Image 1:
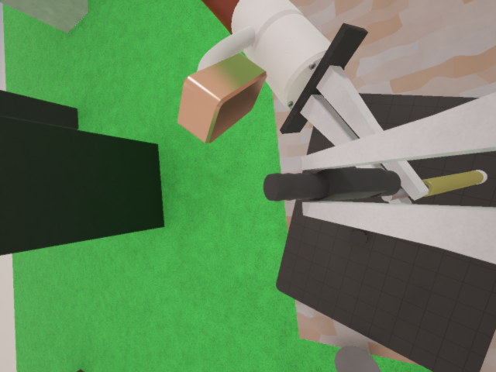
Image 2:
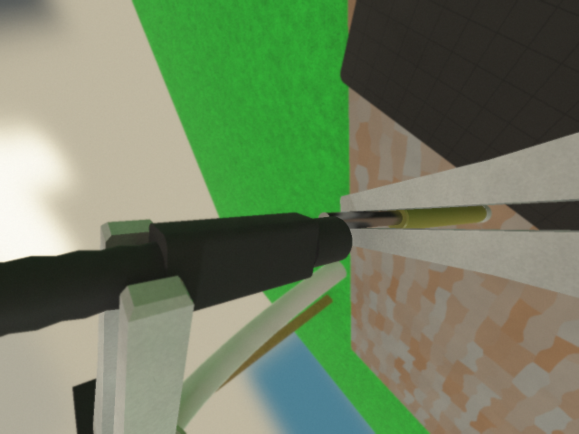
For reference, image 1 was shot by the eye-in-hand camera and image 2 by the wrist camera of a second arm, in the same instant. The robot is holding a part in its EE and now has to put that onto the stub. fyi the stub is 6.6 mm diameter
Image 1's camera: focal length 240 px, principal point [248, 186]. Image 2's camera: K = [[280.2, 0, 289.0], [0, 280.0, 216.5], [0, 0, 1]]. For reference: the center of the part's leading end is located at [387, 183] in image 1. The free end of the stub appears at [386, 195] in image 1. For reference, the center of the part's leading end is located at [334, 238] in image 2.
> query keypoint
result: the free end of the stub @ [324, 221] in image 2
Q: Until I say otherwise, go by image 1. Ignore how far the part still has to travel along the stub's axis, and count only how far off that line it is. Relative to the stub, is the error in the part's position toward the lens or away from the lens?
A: Toward the lens

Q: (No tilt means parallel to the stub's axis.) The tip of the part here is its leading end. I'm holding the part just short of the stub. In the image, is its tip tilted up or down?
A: Down

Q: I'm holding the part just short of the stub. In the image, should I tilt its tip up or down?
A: Up

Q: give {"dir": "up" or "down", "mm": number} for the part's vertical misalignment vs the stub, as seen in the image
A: {"dir": "up", "mm": 7}

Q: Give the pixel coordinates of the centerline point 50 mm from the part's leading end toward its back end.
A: [328, 185]

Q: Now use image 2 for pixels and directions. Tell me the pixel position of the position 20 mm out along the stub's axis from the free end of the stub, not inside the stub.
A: [277, 224]

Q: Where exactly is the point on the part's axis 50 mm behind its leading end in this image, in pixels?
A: [186, 265]

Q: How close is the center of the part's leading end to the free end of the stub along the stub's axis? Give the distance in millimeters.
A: 1 mm

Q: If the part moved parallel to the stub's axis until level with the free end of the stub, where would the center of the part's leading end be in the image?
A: [336, 238]

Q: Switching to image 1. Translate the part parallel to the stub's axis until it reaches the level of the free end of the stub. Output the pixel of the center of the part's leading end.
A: [388, 182]
